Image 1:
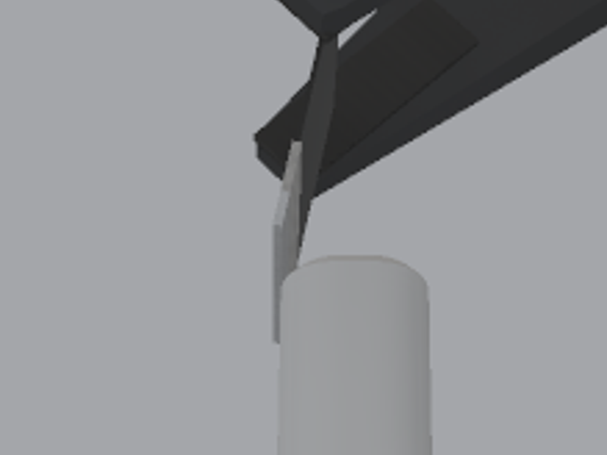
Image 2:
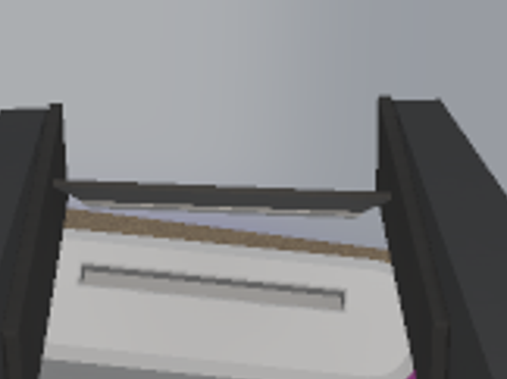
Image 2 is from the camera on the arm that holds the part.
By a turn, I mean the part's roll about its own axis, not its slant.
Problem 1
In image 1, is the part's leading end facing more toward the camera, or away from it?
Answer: Toward

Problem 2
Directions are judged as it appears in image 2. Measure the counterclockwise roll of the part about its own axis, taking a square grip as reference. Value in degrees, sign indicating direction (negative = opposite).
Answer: -3

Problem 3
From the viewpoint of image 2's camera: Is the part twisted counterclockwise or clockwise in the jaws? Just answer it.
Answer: Clockwise
